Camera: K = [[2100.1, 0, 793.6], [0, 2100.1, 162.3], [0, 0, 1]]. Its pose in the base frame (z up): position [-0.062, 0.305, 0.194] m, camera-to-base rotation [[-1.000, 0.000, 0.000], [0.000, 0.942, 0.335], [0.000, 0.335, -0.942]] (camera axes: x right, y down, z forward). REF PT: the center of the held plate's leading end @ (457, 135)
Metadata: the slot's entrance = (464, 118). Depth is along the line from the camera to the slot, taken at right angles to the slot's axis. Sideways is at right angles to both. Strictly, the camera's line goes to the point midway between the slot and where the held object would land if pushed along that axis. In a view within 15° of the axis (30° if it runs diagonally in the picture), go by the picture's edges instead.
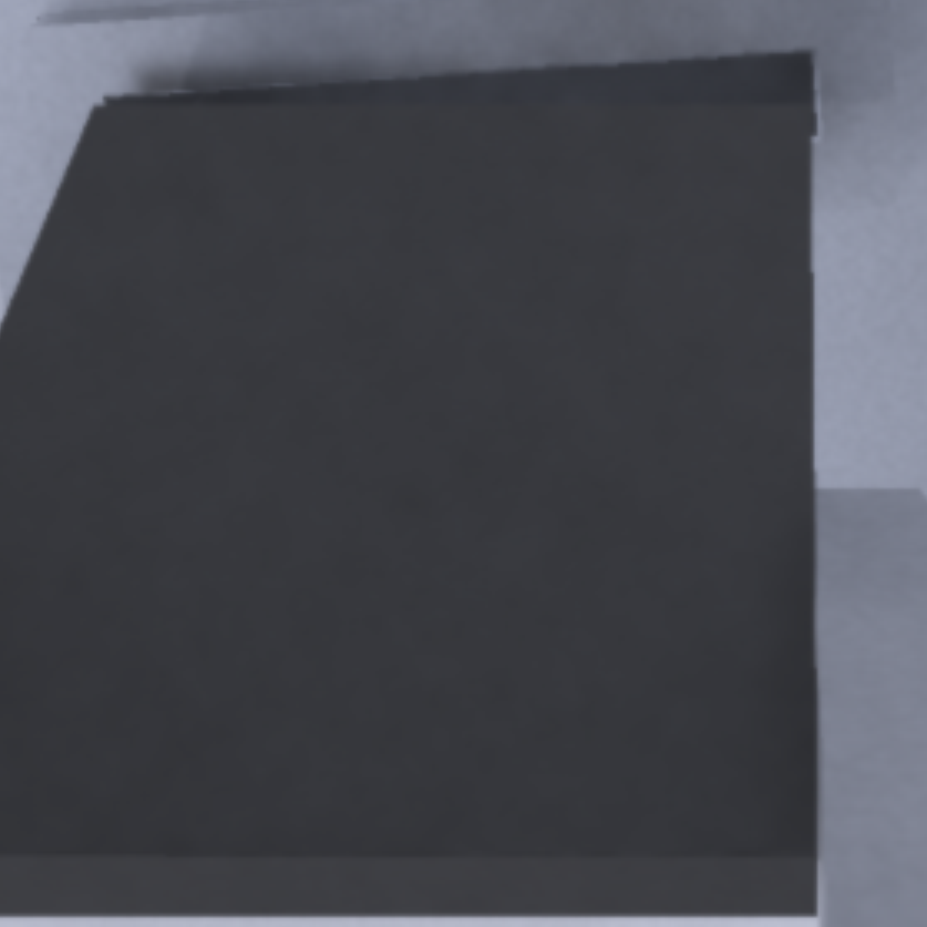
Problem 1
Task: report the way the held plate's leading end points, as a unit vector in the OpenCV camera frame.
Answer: [0.00, -0.63, 0.77]
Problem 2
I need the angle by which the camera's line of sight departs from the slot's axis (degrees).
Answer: 20
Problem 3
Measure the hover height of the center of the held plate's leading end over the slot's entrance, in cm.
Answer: 0.3
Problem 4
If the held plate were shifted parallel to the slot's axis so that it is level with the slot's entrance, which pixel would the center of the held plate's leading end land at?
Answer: (464, 119)
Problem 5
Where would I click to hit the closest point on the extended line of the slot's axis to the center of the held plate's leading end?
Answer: (456, 134)
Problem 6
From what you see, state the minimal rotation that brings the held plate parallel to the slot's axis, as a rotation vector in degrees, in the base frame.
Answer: [20, 0, 0]
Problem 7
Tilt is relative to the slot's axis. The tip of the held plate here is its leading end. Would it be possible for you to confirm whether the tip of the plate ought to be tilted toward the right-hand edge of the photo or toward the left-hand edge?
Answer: It ought to be tilted toward the right-hand edge.
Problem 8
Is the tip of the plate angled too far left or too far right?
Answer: Too far left
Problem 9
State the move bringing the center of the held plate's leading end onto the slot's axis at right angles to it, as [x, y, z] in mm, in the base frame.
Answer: [0.0, -0.1, 0.0]
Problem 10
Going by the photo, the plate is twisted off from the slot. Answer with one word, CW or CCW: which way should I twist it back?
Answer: CCW
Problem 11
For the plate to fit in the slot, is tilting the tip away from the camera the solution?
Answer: Yes
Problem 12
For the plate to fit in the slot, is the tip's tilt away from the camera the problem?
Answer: No
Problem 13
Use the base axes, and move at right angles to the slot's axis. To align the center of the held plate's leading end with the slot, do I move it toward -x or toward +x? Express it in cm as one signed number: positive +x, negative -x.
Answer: 0.0
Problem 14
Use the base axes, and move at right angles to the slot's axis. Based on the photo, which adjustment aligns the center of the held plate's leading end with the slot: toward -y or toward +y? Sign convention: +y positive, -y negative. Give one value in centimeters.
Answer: 0.0
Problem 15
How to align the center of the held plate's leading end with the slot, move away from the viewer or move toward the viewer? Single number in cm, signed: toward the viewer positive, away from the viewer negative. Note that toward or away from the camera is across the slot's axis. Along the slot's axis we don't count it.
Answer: 0.0
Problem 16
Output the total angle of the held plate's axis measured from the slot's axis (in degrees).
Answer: 20
